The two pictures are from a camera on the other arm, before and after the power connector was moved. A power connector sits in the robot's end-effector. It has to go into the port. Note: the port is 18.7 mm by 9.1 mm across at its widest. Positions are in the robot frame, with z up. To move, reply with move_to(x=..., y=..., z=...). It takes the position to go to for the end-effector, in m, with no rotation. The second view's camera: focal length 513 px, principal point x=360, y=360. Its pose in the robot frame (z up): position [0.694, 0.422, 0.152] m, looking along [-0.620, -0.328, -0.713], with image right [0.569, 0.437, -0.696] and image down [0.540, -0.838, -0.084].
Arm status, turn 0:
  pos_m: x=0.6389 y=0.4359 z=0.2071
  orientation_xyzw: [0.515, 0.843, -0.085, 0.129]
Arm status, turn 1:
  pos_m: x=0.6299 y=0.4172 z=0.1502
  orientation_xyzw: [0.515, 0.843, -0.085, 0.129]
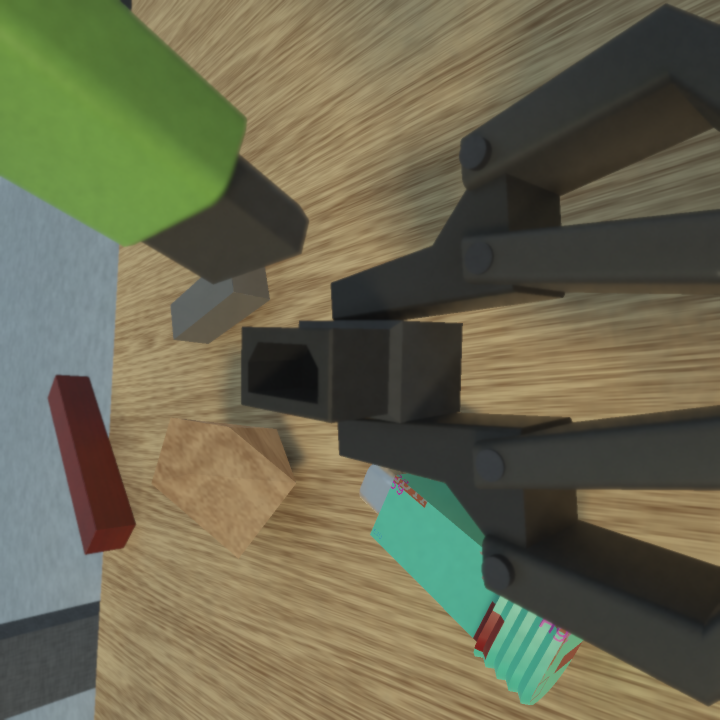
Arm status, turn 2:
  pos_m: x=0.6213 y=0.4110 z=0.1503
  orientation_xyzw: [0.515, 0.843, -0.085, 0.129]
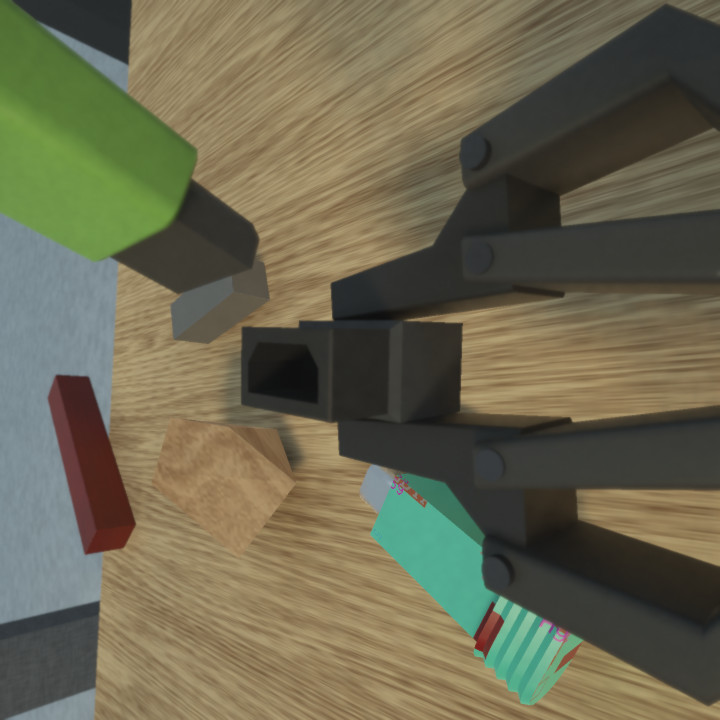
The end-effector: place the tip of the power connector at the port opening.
move_to(x=0.6299, y=0.3977, z=0.1378)
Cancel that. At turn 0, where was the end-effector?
x=0.6389 y=0.4359 z=0.2071
